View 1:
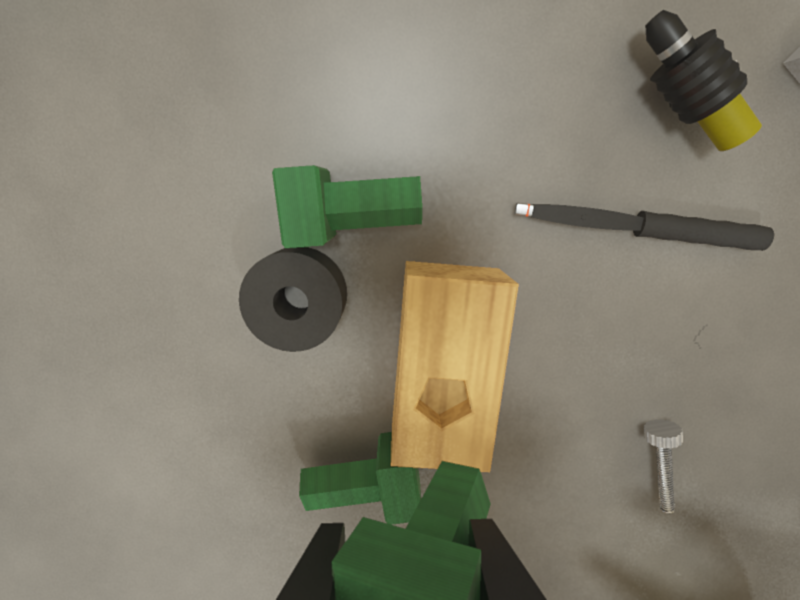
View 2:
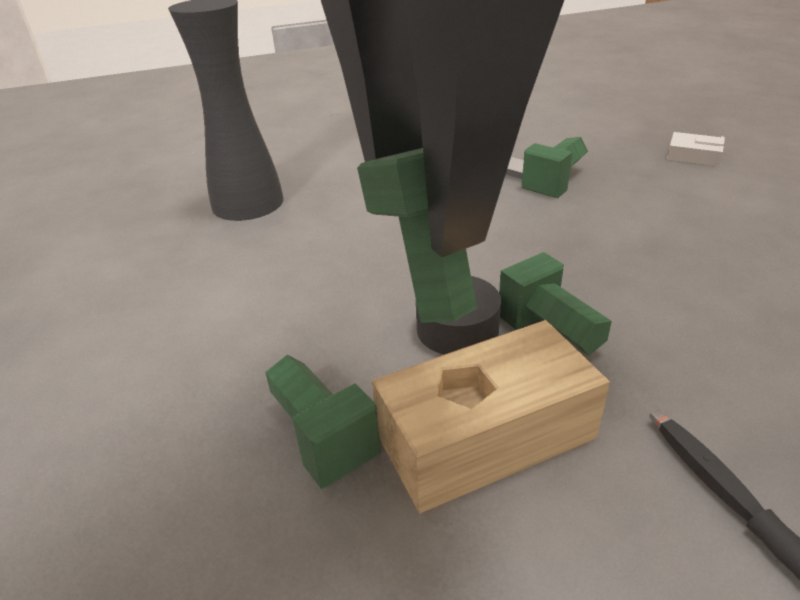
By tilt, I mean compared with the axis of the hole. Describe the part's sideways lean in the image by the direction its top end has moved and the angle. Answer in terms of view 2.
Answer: Left, 11°

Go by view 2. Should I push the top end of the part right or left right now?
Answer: Right

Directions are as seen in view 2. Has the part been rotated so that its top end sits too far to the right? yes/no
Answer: no

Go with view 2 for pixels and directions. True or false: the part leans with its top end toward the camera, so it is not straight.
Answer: False

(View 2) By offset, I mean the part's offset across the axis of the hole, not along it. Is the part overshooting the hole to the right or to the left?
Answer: left

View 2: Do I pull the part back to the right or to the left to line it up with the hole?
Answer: right

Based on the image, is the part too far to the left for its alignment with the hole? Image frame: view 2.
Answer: Yes

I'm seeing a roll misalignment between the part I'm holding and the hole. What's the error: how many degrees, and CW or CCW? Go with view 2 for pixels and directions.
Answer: 6° CCW

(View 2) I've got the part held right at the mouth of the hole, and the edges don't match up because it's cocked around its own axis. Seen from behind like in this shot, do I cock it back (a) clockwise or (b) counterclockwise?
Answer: a

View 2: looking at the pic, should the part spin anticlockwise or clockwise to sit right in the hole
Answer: clockwise

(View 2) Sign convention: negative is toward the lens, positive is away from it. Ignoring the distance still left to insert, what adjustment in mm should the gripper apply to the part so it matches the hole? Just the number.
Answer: 4.2

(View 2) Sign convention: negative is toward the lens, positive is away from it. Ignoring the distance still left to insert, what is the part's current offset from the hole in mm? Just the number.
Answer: -4.2

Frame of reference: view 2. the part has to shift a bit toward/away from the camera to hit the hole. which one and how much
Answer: away, 4.2 mm
